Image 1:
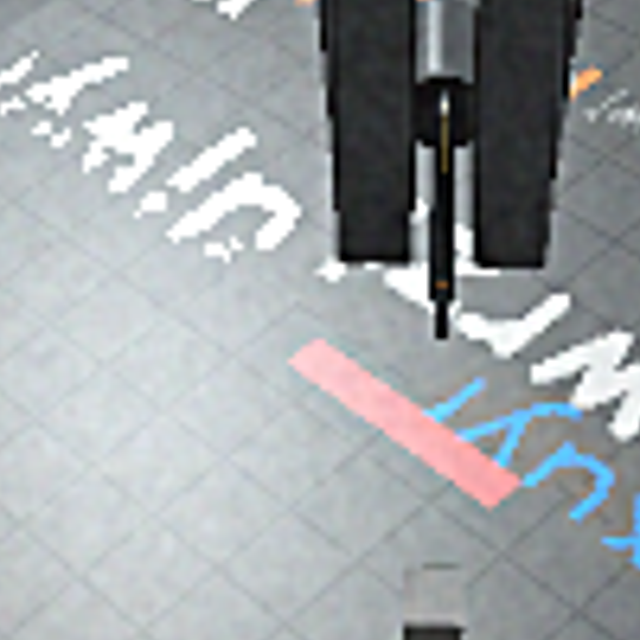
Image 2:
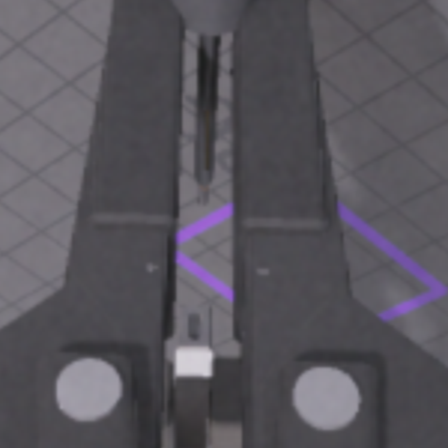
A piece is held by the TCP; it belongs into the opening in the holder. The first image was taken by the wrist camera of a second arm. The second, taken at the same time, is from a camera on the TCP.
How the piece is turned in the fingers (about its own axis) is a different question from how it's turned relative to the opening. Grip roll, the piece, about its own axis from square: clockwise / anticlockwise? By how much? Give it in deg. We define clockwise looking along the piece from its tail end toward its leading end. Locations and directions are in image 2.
Can't tell exactly from this view: somewhere between 25 deg clockwise and 5 deg anticlockwise. A closer look or another angle would help.
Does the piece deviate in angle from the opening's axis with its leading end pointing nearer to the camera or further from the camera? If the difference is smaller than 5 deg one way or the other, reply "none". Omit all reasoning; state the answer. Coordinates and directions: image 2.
none
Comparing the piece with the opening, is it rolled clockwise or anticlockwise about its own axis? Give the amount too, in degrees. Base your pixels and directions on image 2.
Unclear from this view: somewhere between 19 deg clockwise and 11 deg anticlockwise. I'd look again from closer, or from another side.
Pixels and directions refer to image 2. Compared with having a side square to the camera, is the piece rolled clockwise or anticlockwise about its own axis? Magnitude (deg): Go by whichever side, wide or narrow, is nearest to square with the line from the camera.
Hard to tell from this view: probably between 12 deg clockwise and 18 deg anticlockwise. I'd look again from closer, or from another side.
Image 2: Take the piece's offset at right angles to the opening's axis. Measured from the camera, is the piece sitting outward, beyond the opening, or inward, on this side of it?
Inward
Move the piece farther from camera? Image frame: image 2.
Yes
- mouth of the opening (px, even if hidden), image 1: (432, 589)
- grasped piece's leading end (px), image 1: (442, 327)
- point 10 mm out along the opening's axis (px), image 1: (434, 488)
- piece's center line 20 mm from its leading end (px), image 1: (443, 172)
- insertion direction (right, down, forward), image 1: [-0.06, 0.86, -0.51]
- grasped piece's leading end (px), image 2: (203, 194)
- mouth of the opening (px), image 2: (194, 326)
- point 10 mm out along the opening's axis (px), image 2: (196, 276)
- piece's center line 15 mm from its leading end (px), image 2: (206, 100)
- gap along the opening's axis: 26.7 mm
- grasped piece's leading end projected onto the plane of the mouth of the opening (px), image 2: (197, 335)
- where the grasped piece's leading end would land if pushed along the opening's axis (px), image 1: (438, 579)
